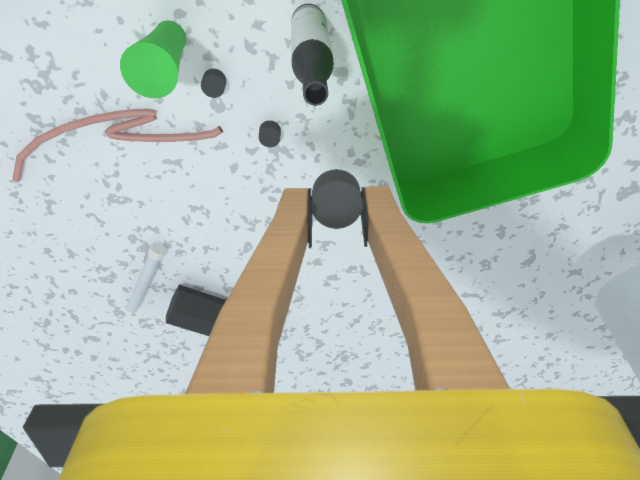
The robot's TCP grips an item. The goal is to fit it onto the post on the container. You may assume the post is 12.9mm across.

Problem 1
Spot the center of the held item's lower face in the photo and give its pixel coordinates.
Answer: (336, 192)
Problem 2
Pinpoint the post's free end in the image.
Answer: (315, 93)
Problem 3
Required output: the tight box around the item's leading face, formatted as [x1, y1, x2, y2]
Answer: [312, 168, 360, 214]
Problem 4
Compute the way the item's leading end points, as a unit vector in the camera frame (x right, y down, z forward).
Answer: [0.01, -0.45, 0.89]
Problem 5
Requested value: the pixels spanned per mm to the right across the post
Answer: 2.0
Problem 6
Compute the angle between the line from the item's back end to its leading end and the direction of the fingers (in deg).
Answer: 10°
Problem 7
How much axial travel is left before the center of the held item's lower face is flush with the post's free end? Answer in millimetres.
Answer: 88.5 mm
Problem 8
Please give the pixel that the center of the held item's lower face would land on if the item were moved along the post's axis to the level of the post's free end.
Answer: (323, 93)
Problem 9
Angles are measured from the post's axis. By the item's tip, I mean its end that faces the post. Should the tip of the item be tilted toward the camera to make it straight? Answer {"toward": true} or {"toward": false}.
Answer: {"toward": true}
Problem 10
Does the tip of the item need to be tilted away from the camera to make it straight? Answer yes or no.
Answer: no
